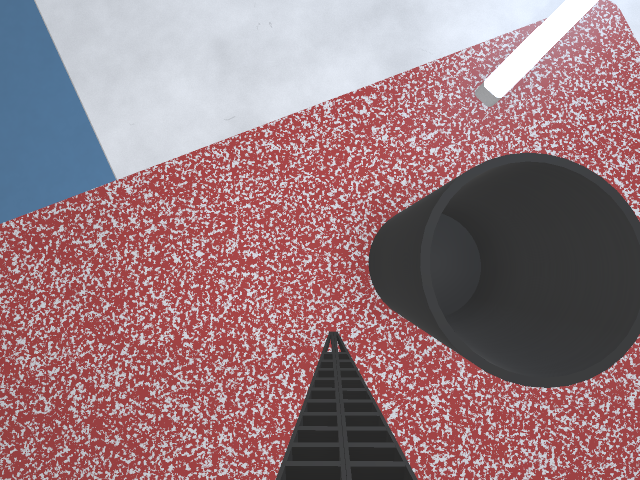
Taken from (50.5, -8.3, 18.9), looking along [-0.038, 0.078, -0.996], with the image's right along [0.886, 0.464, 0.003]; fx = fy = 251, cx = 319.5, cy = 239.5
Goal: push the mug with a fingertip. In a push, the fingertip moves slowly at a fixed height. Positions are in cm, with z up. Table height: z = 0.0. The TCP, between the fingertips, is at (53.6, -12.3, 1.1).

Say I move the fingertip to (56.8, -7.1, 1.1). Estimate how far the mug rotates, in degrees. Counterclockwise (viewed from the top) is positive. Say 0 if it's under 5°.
0
